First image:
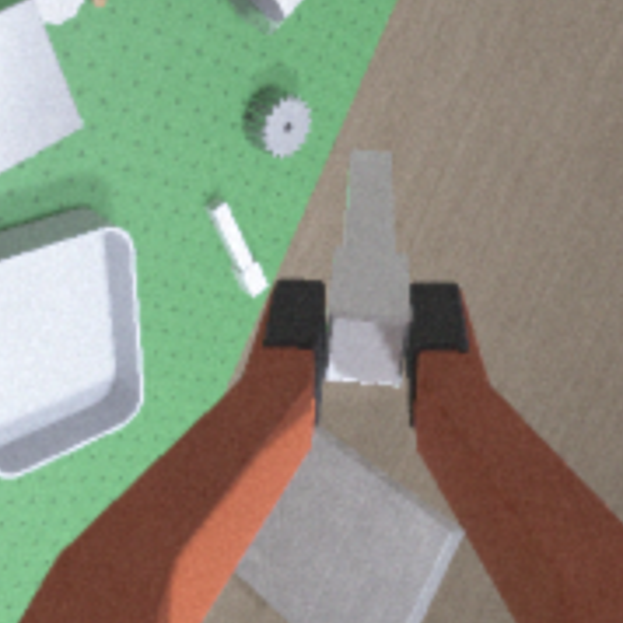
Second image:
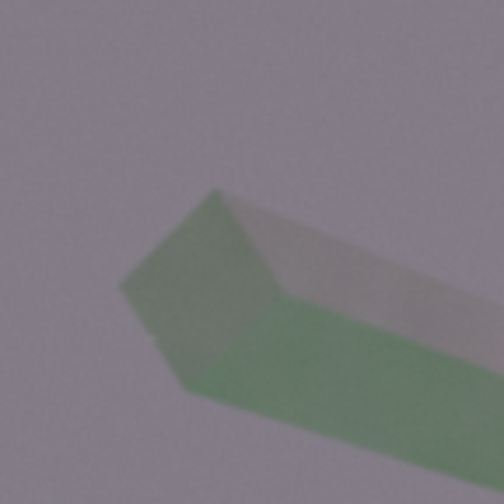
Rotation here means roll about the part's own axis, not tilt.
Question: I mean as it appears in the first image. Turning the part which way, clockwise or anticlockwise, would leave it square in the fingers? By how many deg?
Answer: anticlockwise, 6 degrees
